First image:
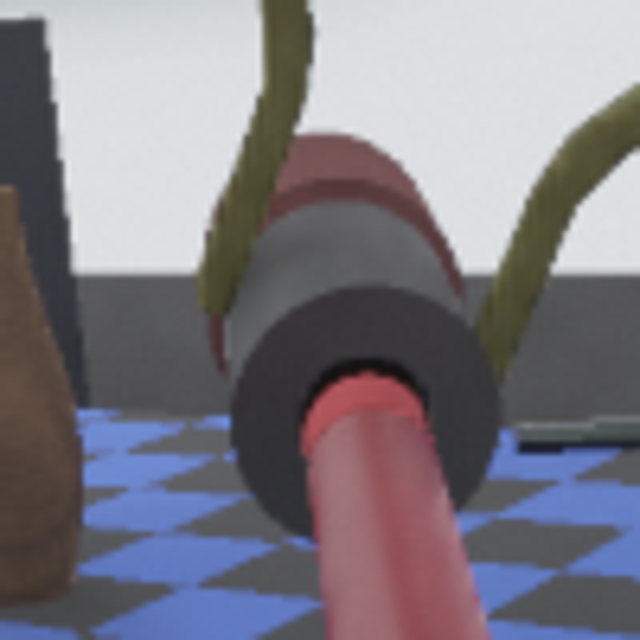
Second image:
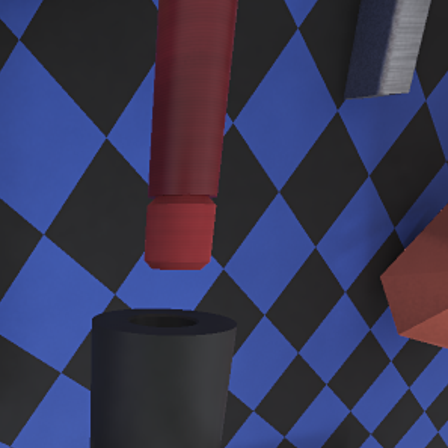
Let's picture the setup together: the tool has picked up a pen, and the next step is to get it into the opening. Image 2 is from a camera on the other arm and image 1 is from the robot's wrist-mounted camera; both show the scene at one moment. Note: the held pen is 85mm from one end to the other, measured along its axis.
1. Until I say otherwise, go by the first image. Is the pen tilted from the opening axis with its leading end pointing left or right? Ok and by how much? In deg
right, 1°

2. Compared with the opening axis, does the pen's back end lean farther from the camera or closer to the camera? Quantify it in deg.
farther, 1°

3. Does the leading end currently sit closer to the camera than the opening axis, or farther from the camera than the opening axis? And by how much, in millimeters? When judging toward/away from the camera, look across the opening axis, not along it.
closer, 1.5 mm

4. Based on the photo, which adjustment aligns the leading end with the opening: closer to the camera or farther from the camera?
farther
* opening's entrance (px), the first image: (365, 422)
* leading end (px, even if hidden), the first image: (364, 431)
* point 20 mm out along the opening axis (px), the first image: (389, 511)
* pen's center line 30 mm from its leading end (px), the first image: (399, 597)
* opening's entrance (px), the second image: (162, 320)
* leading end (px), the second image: (176, 268)
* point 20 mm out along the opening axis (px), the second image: (174, 156)
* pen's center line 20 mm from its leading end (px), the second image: (190, 87)
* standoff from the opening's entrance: 6.9 mm
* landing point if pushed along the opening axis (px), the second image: (171, 321)
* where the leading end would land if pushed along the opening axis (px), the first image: (357, 404)

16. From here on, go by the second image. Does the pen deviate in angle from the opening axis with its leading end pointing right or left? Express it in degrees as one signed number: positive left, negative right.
0

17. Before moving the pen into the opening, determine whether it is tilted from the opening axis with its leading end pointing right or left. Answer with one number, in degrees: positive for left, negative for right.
0
